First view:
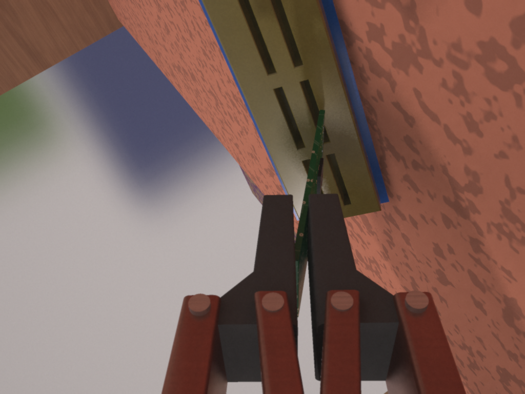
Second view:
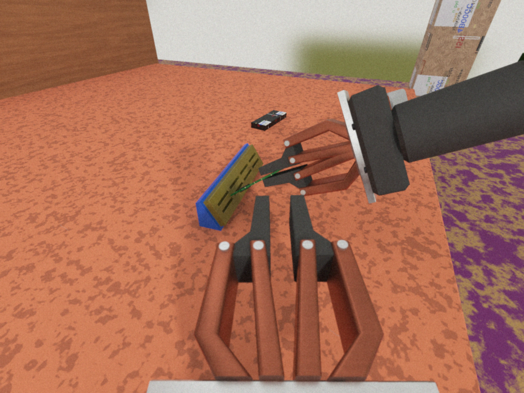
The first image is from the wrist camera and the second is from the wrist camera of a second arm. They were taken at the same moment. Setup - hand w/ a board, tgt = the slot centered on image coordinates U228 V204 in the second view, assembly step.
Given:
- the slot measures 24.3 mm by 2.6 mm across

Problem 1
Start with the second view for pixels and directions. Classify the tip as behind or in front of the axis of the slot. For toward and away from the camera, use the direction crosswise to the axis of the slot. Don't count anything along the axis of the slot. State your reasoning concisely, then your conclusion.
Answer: The second view: tip at [236, 192], slot at [228, 204]
The first view: tip at [321, 139], slot at [339, 181]
Let g be the gap along the axis, d the offset away from the second view's camera, and s the offset downward in the second view
s ≈ -9.2 mm
In the second view it looks 12.0 mm out along the axis: 0.8 g + 0.61 d + 0.01 s = 12.0
In the first view it looks -13.5 mm out along the axis: 0.67 g - 0.72 d + 0.17 s = -13.5
Solving: g = 1.4 mm, d = 17.9 mm
So: behind
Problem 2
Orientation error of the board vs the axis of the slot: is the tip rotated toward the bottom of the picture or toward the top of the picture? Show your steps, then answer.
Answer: Tip at [236, 192]
50 mm back along its center line: [274, 172]
If it were straight, that would be at [277, 178]
The difference has a component of 6.5 px toward the top of the picture
At about 1.07 px/mm, that's 6.5 / 1.07 = 6.1 mm
Its tail end leans asin(6.1 / 50) = 7° that way, so its tip points toward the bottom of the picture
So: down
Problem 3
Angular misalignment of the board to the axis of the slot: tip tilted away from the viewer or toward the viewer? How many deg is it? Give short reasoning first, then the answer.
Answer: If it were straight, the board would be seen about 55° from end-on
It's seen about 54° from end-on
Its tail end leans 55 - 54 = 1° toward the viewer, so its tip points away from the viewer
So: away, 1°
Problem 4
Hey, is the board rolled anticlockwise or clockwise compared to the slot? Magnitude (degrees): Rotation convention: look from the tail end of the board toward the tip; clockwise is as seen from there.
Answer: clockwise, 17°
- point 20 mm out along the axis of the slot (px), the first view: [342, 223]
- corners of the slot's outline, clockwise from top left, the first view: [326, 155], [334, 153], [351, 204], [344, 205]
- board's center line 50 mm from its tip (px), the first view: [300, 260]
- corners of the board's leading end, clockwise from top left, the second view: [229, 194], [241, 188], [242, 189], [230, 196]
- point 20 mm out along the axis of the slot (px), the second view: [244, 199]
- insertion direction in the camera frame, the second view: [-0.83, 0.26, 0.49]
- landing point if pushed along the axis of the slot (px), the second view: [235, 192]
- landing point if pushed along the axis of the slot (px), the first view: [321, 136]
